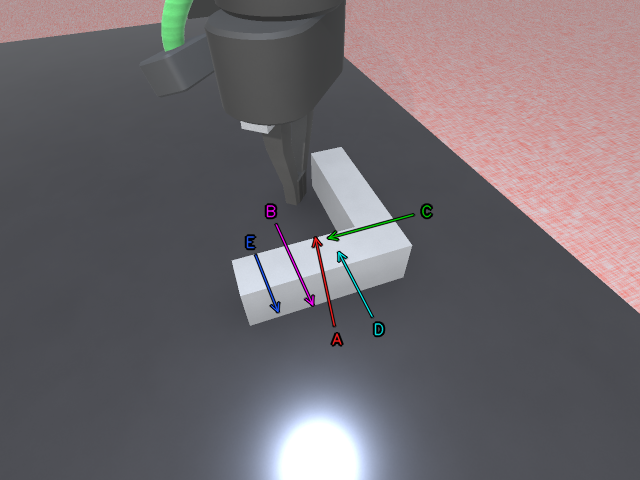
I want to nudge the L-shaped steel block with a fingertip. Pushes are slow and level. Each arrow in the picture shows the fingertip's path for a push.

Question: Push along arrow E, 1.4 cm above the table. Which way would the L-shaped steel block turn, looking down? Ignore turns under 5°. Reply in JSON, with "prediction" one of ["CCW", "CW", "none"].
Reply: {"prediction": "CCW"}
